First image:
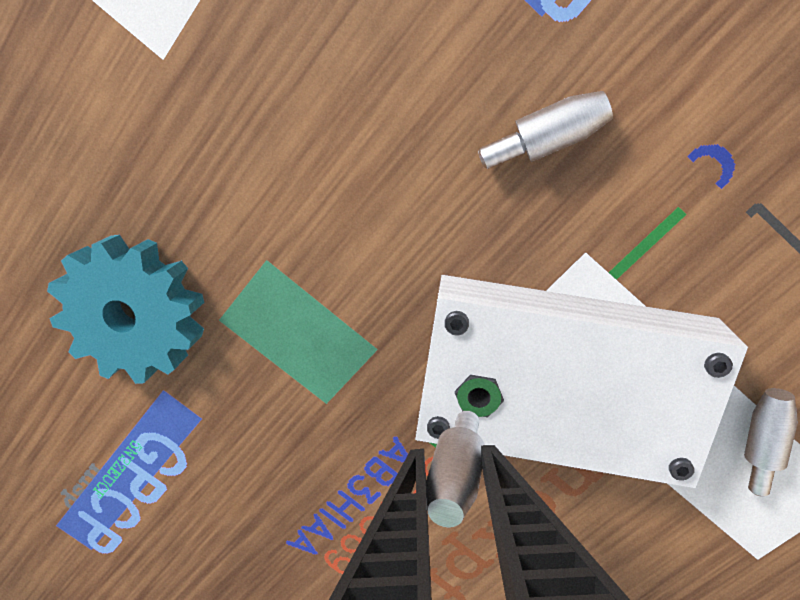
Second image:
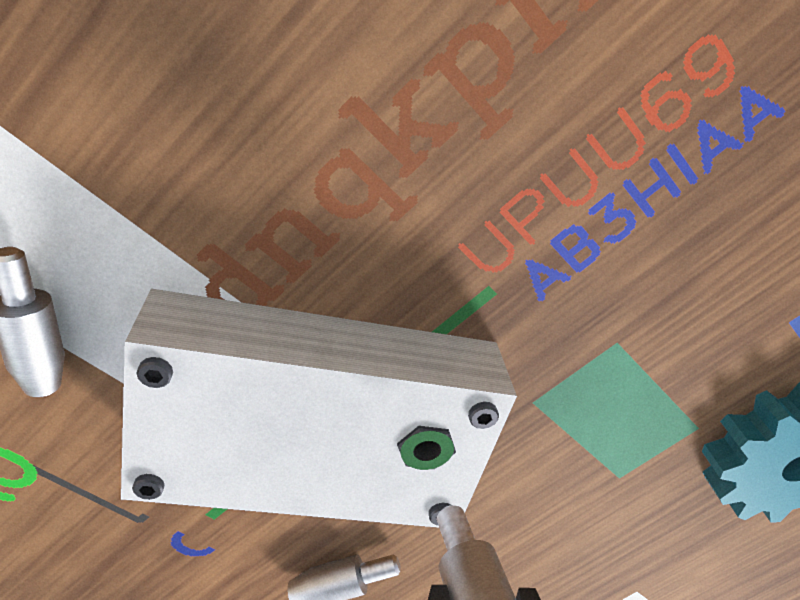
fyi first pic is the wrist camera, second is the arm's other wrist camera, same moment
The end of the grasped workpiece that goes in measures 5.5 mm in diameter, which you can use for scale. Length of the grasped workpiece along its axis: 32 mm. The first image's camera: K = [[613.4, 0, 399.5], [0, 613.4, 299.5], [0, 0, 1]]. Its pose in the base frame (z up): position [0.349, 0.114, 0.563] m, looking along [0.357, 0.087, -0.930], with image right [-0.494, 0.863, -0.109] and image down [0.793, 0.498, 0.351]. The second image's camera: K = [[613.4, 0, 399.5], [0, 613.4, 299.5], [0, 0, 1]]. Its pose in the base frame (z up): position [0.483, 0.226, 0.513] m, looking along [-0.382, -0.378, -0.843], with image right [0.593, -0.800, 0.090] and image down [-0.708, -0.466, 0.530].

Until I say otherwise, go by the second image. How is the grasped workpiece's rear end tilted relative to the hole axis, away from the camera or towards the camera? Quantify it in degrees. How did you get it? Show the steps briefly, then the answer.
Tip at (449, 512)
10 mm back along its center line: (465, 556)
If it were straight, that would be at (458, 558)
The difference has a component of 0.7 px towards the camera
At about 3.43 px/mm, that's 0.7 / 3.43 = 0.2 mm
Its rear end leans asin(0.2 / 10) = 1° that way, so its tip points away from the camera
So: Towards, 1°
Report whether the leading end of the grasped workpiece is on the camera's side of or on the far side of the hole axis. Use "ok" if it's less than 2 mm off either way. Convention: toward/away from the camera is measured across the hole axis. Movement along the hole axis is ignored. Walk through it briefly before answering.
The second image: tip at (449, 512), hole at (427, 450)
The first image: tip at (468, 418), hole at (479, 397)
Let g be the gap along the axis, d the offset away from the second image's camera, and s the offset to the right in the second image
s ≈ 2.1 mm
In the second image it looks 12.0 mm out along the axis: 0.73 g + 0.69 d - 0.01 s = 12.0
In the first image it looks 4.9 mm out along the axis: 0.49 g - 0.85 d + 0.18 s = 4.9
Solving: g = 13.9 mm, d = 2.7 mm
So: Far side
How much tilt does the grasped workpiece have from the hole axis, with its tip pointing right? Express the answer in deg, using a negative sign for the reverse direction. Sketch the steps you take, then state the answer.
Tip at (449, 512)
10 mm back along its center line: (465, 556)
If it were straight, that would be at (458, 558)
The difference has a component of 7.8 px right
At about 5.61 px/mm, that's 7.8 / 5.61 = 1.4 mm
Its rear end leans asin(1.4 / 10) = 8° that way, so its tip points left
So: -8
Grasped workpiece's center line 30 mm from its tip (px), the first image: (446, 507)
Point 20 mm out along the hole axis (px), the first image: (480, 441)
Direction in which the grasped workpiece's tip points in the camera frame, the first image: [0.24, -0.40, 0.89]
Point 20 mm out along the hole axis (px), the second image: (441, 532)
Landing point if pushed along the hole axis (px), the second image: (438, 458)
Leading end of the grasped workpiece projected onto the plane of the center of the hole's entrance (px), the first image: (468, 389)
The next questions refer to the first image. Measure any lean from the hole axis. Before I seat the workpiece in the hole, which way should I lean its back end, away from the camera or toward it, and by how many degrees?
Toward the camera, by 3 degrees.
